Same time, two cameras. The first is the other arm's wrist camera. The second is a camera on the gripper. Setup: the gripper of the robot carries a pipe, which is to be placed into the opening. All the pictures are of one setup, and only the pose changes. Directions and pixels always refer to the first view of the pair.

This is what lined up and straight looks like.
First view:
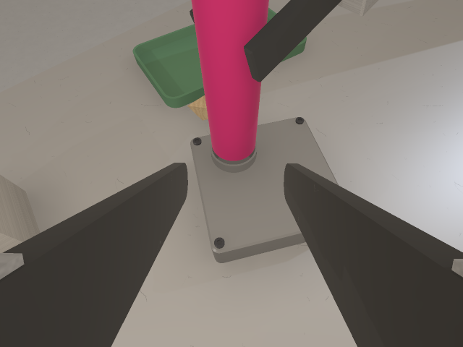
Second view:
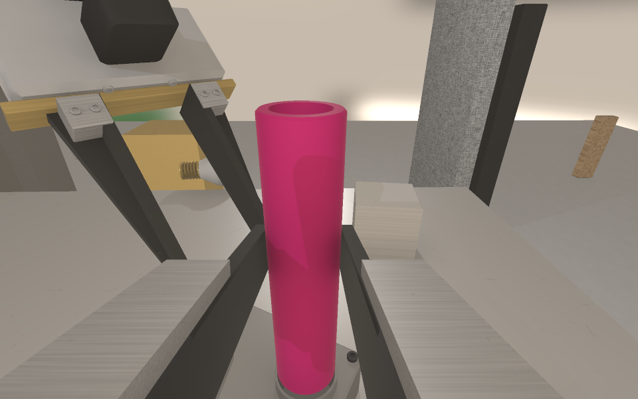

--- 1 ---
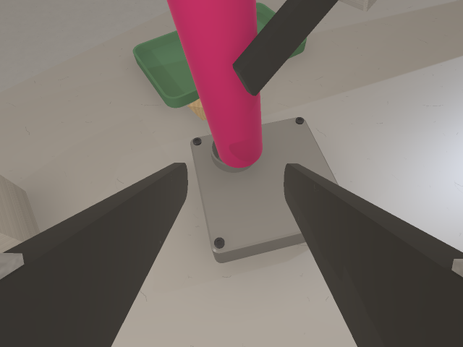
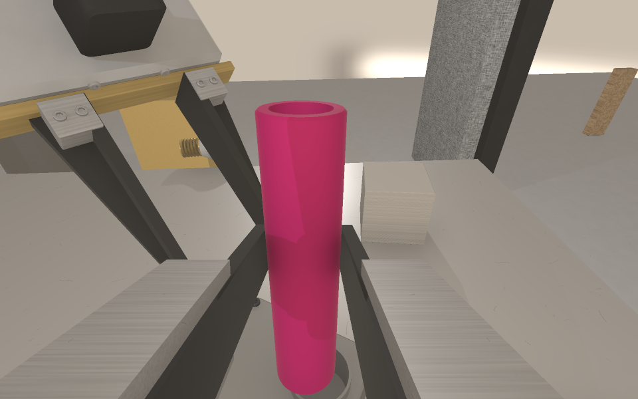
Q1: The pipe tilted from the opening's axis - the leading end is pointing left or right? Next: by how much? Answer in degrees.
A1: right, 6.2°

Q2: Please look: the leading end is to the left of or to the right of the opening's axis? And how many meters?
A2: right, 0.0043 m

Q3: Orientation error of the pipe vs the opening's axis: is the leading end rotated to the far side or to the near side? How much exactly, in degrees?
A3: far side, 3.9°

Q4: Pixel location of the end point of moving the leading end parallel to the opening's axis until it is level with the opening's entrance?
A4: (240, 153)

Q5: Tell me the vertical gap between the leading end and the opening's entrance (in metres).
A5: 0.0057 m
